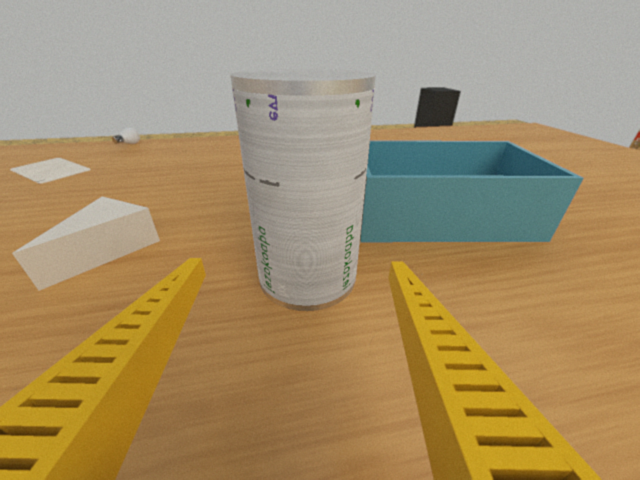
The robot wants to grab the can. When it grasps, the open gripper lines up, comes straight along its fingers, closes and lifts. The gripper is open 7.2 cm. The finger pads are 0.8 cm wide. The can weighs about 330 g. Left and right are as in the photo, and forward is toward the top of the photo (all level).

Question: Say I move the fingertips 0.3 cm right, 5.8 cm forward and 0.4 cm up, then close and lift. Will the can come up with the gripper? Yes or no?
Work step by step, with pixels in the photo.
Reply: Open fingertips: (243, 194) and (375, 196)
Their height above the table: 6.5 cm
Way in: clear.
The fingers overlap it by 2.4 cm from their tips.
Width at the pads: 6.2 cm
Once gripped, the pads press on it about 20° from head-on.
Weight: about 330 g
Center of mass: (306, 194)
The pads can hold that.
Answer: Yes
